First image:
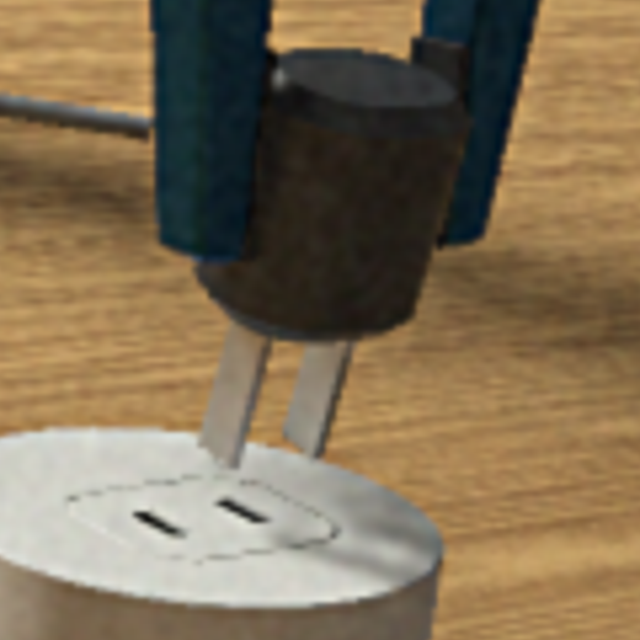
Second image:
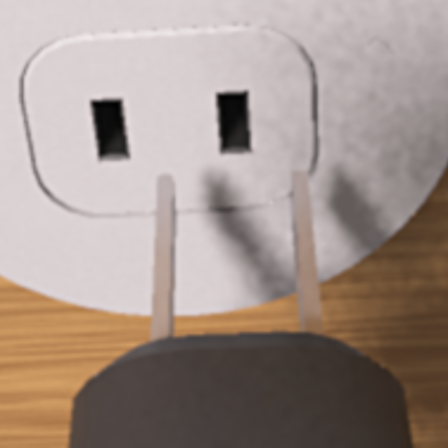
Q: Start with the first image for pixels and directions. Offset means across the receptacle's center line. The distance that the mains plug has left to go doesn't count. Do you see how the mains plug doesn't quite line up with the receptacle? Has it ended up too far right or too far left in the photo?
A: It's ended up too far right.

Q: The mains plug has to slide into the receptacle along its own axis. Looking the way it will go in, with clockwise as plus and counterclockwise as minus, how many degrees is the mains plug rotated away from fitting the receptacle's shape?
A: +2°

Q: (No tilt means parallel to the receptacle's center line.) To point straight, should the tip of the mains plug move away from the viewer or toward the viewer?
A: toward

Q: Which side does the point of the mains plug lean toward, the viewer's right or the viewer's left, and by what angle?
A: The viewer's left, 7°

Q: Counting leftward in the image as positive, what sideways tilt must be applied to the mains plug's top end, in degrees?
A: 7°

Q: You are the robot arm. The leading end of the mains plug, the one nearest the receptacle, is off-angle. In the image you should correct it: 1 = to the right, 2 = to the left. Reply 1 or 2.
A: 1

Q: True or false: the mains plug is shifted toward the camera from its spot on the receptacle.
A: False

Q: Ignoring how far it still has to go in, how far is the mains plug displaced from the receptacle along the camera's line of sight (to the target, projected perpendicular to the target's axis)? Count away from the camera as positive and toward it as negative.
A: +2.8 mm
